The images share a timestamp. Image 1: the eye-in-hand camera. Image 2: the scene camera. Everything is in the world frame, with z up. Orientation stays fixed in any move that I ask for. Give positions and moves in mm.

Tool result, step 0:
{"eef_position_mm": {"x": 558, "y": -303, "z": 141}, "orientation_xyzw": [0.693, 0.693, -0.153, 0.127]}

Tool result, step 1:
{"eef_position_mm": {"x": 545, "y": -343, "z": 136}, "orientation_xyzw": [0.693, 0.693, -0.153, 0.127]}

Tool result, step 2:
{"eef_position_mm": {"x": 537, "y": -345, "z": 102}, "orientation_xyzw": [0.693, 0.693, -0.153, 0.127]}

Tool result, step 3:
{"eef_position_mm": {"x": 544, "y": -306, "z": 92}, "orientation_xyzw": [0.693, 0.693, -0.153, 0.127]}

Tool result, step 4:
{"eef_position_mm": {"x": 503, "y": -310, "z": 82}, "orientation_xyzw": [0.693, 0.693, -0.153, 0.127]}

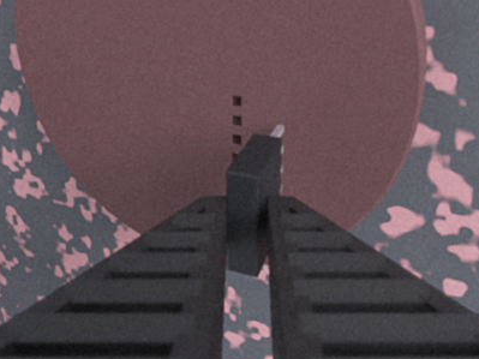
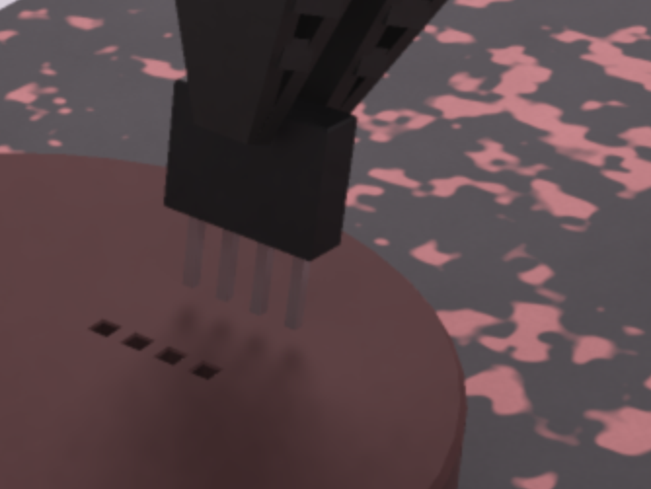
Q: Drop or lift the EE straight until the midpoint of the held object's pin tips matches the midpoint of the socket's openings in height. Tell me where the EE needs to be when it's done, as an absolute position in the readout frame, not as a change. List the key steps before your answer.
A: Now at {"x": 503, "y": -310, "z": 82}
Move by {"x": 0, "y": 0, "z": -2}
x: 503 + 0 = 503
y: -310 + 0 = -310
z: 82 - 2 = 80
Answer: {"x": 503, "y": -310, "z": 80}
